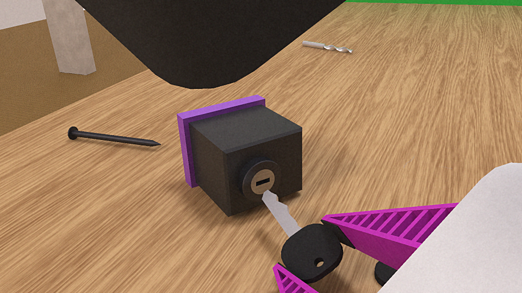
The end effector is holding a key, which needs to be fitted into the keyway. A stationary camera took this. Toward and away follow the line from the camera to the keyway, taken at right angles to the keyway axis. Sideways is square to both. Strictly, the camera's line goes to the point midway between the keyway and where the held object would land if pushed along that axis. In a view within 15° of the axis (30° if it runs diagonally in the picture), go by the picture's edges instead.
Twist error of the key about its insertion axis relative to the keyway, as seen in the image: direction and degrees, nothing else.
counterclockwise 27°

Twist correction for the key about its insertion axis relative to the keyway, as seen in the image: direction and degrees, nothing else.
clockwise 27°

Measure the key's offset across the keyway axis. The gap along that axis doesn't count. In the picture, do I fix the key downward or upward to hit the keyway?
Fix it upward in the picture.

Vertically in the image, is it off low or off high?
Low

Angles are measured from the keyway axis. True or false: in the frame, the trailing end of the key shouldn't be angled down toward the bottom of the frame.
True
